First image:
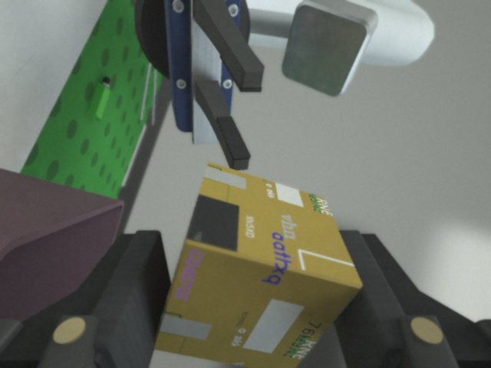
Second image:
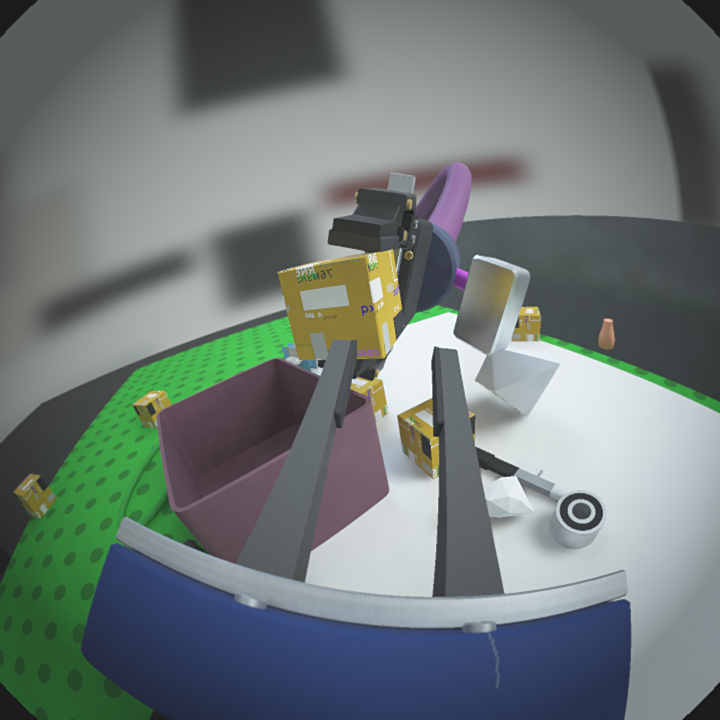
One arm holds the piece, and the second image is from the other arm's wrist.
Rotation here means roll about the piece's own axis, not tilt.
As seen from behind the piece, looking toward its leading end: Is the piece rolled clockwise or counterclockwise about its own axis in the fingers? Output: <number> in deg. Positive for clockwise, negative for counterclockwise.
19
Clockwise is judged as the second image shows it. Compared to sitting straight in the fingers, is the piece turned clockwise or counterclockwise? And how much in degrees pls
Counterclockwise, 19°
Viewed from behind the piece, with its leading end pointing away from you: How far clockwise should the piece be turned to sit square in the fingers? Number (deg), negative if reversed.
-19
